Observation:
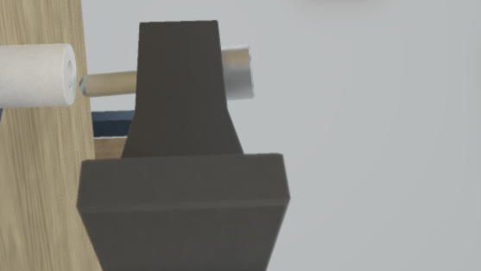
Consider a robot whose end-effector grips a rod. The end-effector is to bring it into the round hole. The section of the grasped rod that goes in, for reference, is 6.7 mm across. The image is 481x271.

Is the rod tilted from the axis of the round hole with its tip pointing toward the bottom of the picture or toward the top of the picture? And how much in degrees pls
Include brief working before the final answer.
Tip at (79, 86)
30 mm back along its center line: (182, 77)
If it were straight, that would be at (184, 83)
The difference has a component of 6.0 px toward the top of the picture
At about 3.53 px/mm, that's 6.0 / 3.53 = 1.7 mm
Its rear end leans asin(1.7 / 30) = 3° that way, so its tip points toward the bottom of the picture
So: down, 3°
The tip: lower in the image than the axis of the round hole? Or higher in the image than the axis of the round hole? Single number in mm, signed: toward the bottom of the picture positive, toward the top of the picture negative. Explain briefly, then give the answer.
Tip at (79, 86), round hole at (70, 74)
Gap along the axis ≈ 2.7 mm
Pushed straight in, it lands at (69, 87)
Its miss has a component of 12.6 px toward the bottom of the picture
Scale that way ≈ 3.49 px/mm
Offset = 12.6 / 3.49 = 3.6 mm
So: 3.6
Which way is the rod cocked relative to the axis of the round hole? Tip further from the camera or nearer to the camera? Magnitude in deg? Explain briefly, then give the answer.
If it were straight, the rod would be seen about 79° from end-on
It's seen about 71° from end-on
Its rear end leans 79 - 71 = 8° nearer to the camera, so its tip points further from the camera
So: further, 8°
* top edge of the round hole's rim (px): (70, 60)
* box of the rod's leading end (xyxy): [77, 81, 81, 92]
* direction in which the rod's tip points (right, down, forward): [-0.99, 0.09, 0.11]
